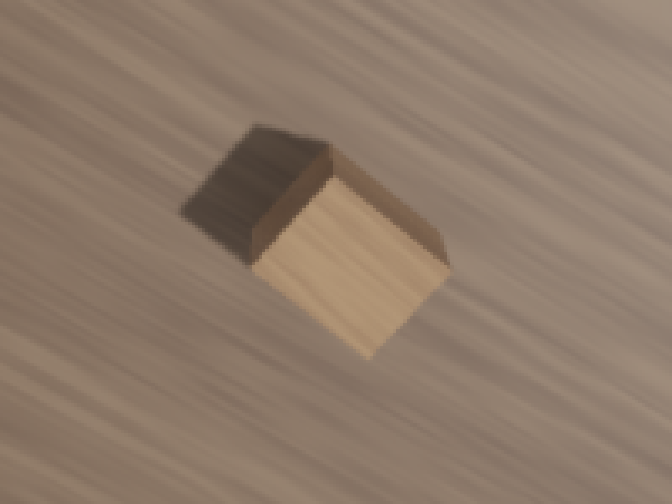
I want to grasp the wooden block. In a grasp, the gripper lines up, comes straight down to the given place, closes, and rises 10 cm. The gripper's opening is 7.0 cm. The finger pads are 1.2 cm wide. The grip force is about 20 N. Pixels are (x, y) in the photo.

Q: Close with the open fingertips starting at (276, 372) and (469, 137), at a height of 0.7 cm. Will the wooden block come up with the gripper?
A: Yes
